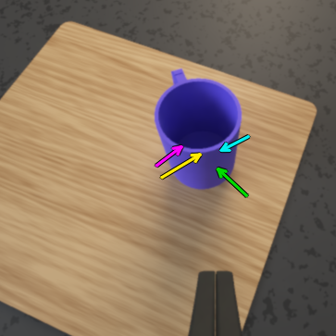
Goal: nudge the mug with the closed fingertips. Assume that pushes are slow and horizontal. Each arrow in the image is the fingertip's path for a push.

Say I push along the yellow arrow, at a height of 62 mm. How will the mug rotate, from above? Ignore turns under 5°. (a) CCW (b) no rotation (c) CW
a
